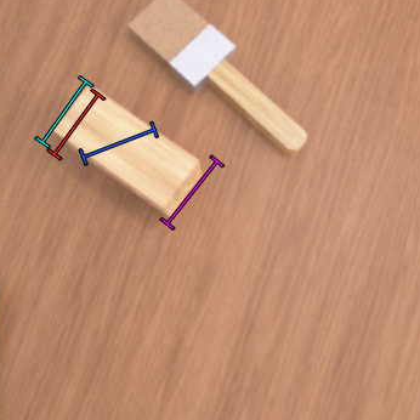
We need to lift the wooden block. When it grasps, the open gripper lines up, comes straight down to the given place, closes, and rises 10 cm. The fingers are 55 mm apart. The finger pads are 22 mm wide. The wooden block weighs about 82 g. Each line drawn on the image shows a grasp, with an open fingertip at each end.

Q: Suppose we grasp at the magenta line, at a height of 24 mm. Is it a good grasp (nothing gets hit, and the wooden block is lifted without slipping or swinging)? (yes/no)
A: yes
